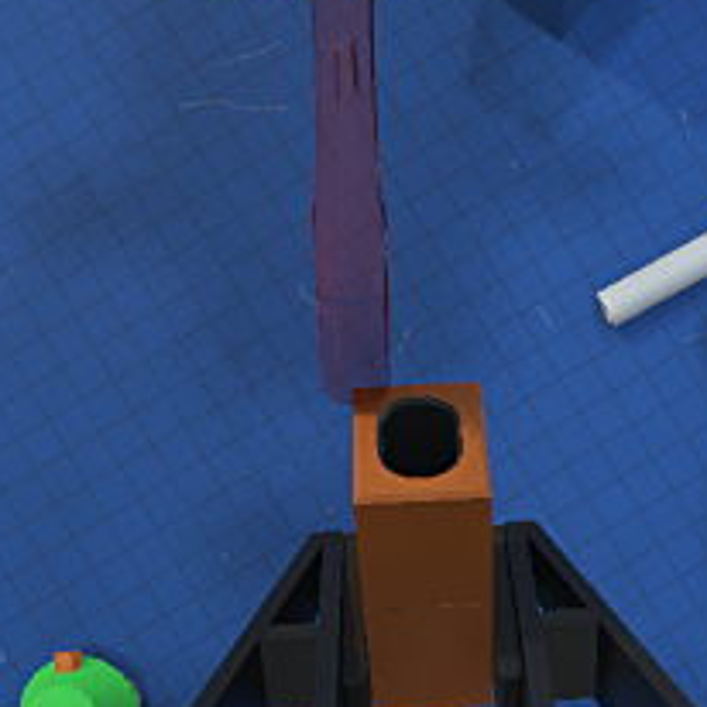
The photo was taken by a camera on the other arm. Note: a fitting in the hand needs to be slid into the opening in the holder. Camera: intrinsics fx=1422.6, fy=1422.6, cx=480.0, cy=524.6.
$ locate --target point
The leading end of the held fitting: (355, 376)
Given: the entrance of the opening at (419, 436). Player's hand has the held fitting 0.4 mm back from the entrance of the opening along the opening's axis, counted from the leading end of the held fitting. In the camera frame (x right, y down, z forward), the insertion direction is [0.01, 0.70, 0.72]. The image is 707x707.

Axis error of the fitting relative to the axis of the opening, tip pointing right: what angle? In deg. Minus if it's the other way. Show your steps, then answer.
Tip at (355, 376)
20 mm back along its center line: (345, 121)
If it were straight, that would be at (333, 133)
The difference has a component of 13.5 px right
At about 15.68 px/mm, that's 13.5 / 15.68 = 0.9 mm
Its back end leans asin(0.9 / 20) = 3° that way, so its tip points left
So: -3

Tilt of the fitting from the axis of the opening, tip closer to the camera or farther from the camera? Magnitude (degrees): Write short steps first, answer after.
If it were straight, the fitting would be seen about 50° from end-on
It's seen about 55° from end-on
Its back end leans 55 - 50 = 5° farther from the camera, so its tip points closer to the camera
So: Closer, 5 deg

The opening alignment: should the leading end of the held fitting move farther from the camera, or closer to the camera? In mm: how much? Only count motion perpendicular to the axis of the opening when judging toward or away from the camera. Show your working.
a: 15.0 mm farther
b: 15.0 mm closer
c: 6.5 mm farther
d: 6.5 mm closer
Tip at (355, 376), opening at (419, 436)
Gap along the axis ≈ 0.4 mm
Pushed straight in, it lands at (355, 380)
Its miss has a component of 59.6 px farther from the camera
Scale that way ≈ 9.1 px/mm
Offset = 59.6 / 9.1 = 6.5 mm
So: d
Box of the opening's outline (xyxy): [381, 399, 458, 475]
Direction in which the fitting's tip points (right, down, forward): [-0.03, 0.75, 0.66]
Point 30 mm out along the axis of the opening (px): (398, 37)
